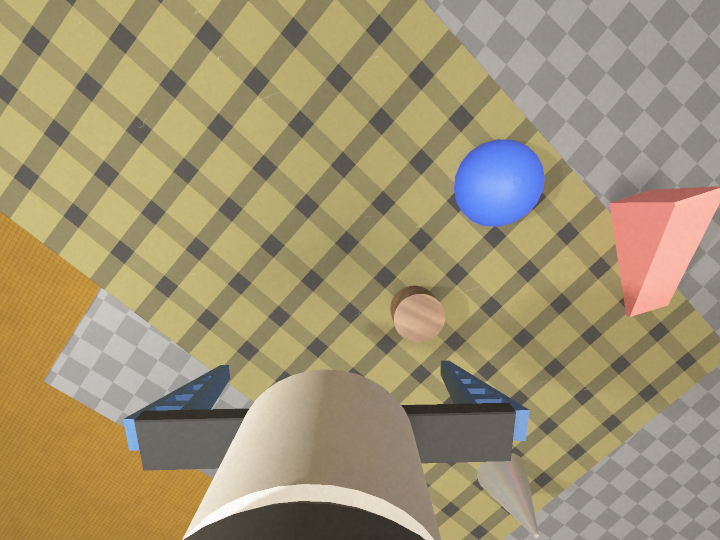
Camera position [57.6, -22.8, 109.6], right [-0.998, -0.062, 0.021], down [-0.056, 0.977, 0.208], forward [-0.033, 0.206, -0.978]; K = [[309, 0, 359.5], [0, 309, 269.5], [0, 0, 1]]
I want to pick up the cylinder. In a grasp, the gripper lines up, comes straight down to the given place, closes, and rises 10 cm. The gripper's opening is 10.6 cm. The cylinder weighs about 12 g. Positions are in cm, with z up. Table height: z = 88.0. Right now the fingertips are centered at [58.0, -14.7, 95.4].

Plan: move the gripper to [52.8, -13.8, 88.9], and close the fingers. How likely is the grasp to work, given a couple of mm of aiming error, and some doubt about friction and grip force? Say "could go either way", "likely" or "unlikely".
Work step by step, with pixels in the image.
Open fingertips: [338, 338] and [485, 335]
Their height above the table: 0.9 cm
Way in: clear.
The fingers overlap it by 1.2 cm from their tips.
They only catch its edge, so the first finger pushes it aside.
Answer: unlikely
